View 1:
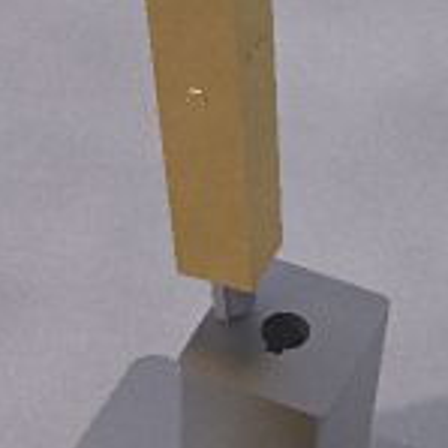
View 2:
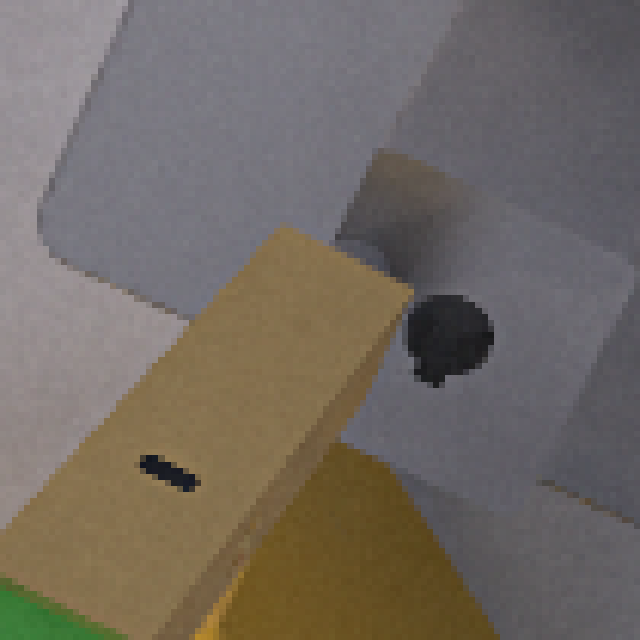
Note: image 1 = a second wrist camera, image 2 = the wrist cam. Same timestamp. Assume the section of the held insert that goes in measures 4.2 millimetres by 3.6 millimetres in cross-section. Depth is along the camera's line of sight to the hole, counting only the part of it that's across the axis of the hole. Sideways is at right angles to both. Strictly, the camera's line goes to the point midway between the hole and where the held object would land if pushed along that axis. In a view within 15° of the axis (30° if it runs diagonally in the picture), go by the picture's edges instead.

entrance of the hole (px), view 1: x=285, y=330
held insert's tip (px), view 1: x=233, y=301
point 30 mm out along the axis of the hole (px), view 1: x=309, y=10
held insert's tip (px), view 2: x=353, y=275
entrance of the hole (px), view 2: x=448, y=335
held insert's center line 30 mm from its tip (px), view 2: x=114, y=570
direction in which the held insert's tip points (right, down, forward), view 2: [0.10, -0.23, 0.97]
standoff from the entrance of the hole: 0.3 mm
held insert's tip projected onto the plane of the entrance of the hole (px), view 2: x=355, y=272
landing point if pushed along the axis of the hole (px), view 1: x=233, y=303
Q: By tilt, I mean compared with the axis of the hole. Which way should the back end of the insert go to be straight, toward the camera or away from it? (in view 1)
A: Toward the camera, by 1.8°.
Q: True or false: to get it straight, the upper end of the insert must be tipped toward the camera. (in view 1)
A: True
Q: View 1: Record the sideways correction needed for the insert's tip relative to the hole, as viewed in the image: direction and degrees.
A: Left, 4.9°
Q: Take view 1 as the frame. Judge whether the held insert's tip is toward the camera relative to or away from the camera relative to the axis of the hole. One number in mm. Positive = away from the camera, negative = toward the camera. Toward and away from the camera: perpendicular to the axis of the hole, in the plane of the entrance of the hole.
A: 2.8
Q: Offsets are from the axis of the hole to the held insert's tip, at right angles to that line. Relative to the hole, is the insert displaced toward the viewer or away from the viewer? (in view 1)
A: Away from the viewer
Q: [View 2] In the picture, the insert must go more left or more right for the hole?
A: More right
